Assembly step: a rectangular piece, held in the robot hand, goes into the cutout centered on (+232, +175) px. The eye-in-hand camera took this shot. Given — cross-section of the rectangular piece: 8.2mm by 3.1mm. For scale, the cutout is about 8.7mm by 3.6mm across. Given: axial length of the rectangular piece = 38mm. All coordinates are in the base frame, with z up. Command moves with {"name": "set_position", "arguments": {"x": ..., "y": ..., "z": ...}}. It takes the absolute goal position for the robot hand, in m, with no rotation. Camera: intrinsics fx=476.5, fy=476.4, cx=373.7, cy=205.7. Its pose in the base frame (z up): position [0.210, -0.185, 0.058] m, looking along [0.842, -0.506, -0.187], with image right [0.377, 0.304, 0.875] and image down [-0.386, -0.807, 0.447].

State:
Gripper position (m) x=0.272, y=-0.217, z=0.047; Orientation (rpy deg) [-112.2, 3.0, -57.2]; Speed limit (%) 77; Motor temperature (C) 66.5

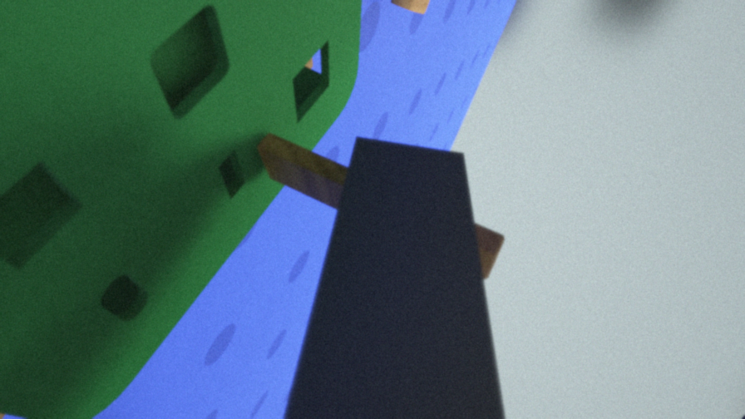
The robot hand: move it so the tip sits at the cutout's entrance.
{"name": "set_position", "arguments": {"x": 0.264, "y": -0.218, "z": 0.046}}
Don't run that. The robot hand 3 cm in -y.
{"name": "set_position", "arguments": {"x": 0.272, "y": -0.247, "z": 0.047}}
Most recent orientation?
[-112.2, 3.0, -57.2]
